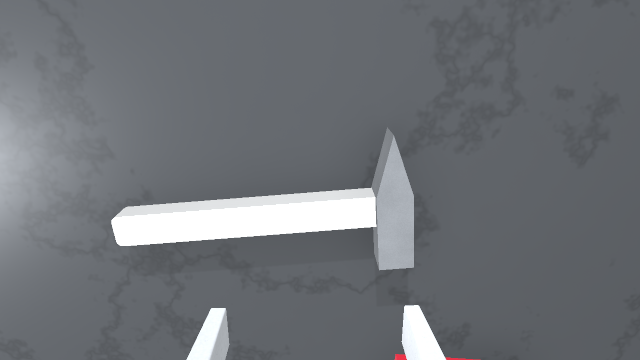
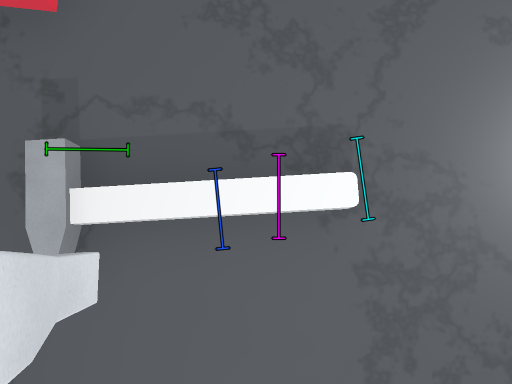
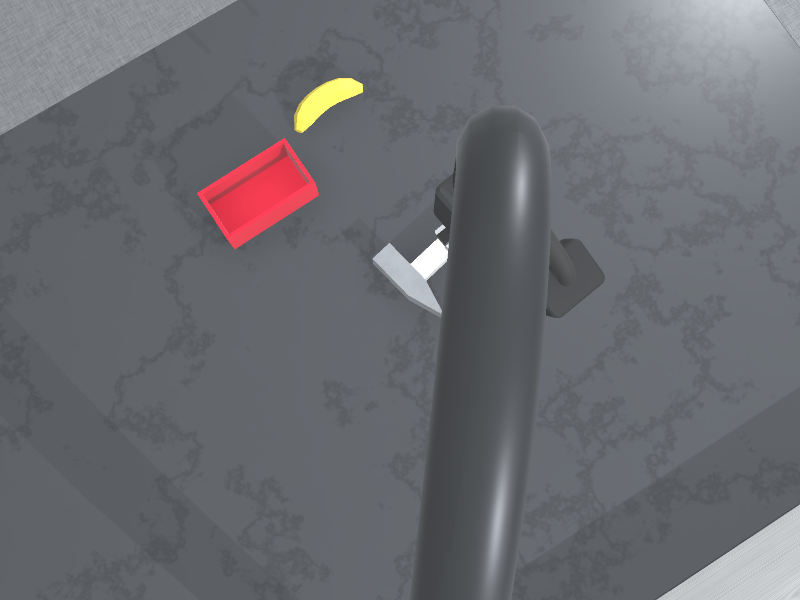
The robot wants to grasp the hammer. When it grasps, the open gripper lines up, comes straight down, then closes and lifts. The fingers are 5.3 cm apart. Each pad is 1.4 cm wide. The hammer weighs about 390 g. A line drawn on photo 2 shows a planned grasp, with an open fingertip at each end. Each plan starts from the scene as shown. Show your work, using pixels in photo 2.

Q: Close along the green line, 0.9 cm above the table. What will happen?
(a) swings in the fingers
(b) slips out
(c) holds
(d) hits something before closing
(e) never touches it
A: Open fingertips: (46, 148) and (128, 149)
Way in: a finger hits the hammer at (33, 154).
Answer: d

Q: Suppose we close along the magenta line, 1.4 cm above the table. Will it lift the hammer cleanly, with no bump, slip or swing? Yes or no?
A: Open fingertips: (278, 238) and (278, 154)
Way in: clear.
The fingers overlap it by 0.5 cm from their tips.
Width at the pads: 2.2 cm
Once gripped, the pads press on it head-on.
Weight: about 390 g
Center of mass: (72, 202), 13.1 cm horizontally from the middle of where it's gripped
That's more twist than the pads can resist.
Answer: No
